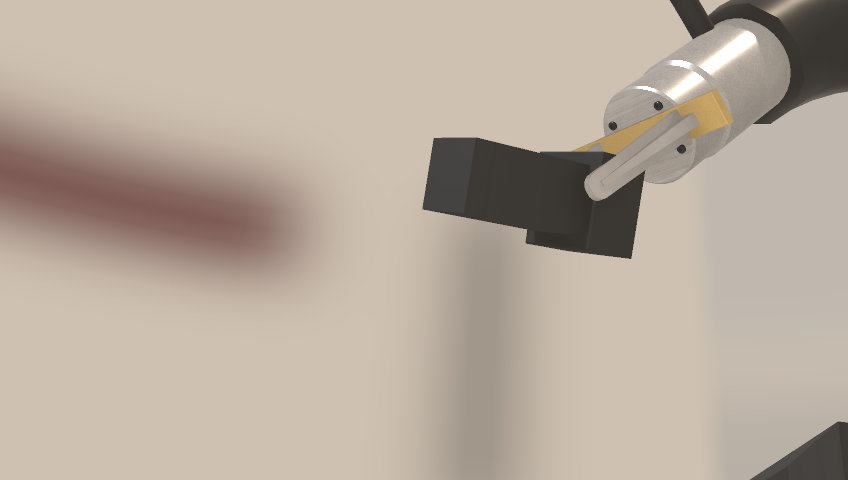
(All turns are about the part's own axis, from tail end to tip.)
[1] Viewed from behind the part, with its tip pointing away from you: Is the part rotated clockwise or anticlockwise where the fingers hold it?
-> anticlockwise

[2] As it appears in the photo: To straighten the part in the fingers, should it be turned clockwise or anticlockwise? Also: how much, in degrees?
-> 17° anticlockwise

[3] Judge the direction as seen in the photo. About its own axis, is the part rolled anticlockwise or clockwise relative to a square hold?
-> clockwise
